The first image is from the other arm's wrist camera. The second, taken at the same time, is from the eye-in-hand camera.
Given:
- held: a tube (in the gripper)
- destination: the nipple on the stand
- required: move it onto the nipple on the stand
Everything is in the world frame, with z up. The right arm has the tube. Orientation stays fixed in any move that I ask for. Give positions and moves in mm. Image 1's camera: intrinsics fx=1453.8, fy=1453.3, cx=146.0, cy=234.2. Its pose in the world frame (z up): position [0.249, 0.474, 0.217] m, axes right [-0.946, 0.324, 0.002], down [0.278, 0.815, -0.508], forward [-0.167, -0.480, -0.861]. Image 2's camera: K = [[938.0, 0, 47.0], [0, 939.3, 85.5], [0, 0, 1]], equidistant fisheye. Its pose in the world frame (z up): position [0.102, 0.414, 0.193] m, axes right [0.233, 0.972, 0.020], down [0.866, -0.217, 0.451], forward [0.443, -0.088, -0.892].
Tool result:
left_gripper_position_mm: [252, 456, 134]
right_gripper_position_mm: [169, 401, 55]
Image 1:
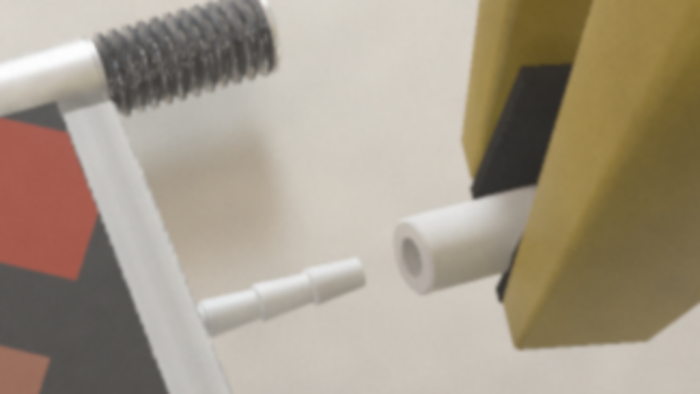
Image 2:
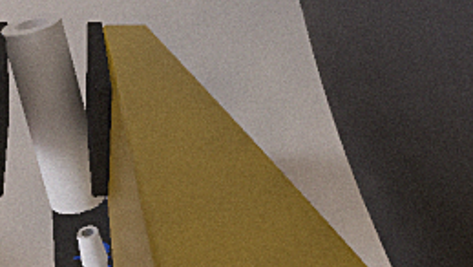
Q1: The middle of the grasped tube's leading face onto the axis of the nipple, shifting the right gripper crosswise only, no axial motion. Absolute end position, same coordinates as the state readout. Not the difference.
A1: [169, 401, 55]
